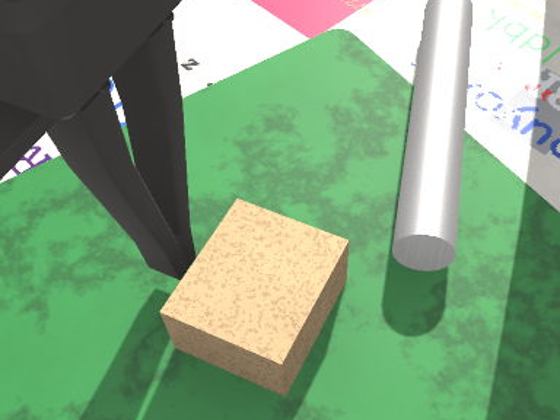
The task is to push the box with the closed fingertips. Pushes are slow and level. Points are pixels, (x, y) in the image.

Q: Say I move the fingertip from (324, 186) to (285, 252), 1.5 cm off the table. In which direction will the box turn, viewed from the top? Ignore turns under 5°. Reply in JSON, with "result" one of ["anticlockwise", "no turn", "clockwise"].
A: {"result": "no turn"}
